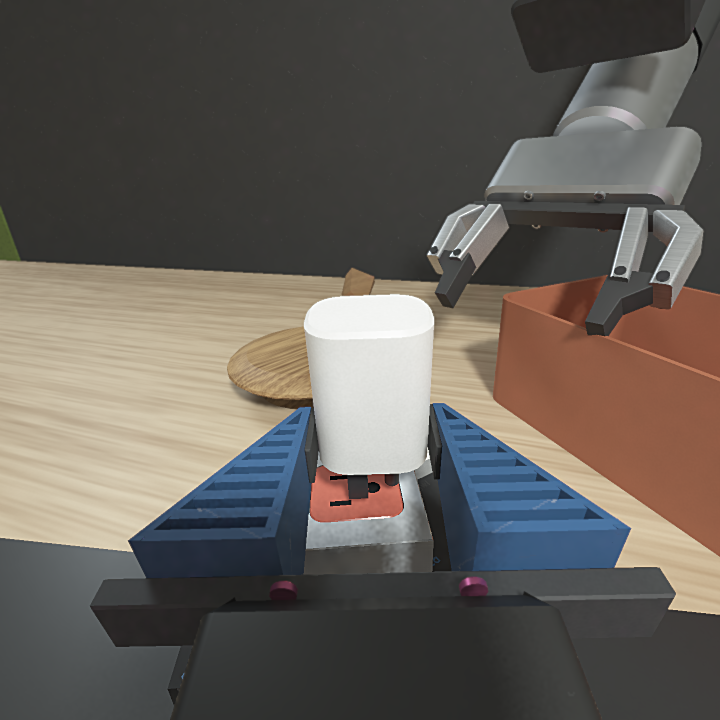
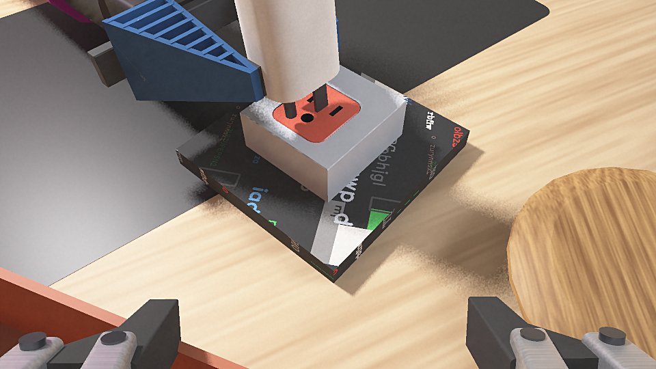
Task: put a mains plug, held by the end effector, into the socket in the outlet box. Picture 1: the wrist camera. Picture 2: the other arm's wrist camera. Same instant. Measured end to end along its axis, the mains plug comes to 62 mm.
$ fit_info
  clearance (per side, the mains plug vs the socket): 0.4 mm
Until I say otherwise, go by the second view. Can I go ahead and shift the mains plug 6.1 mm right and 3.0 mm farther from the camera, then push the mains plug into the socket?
Not yet. Tilt the mains plug's tail end 4° right and 4° closer to the camera, pivoting on its tip. Turn it 4° counterclockwise, as seen from its tail end. Then make that move, and guide it straight in.
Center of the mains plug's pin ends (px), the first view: [374, 482]
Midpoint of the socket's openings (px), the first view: [355, 488]
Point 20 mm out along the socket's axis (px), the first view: [352, 440]
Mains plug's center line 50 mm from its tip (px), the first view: [369, 352]
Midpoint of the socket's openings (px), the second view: [316, 110]
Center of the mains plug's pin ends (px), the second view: [302, 108]
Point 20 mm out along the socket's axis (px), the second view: [315, 72]
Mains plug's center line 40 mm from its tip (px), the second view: [288, 19]
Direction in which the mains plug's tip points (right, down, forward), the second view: [0.08, 0.68, 0.73]
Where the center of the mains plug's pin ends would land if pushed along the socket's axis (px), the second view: [302, 116]
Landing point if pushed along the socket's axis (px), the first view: [374, 491]
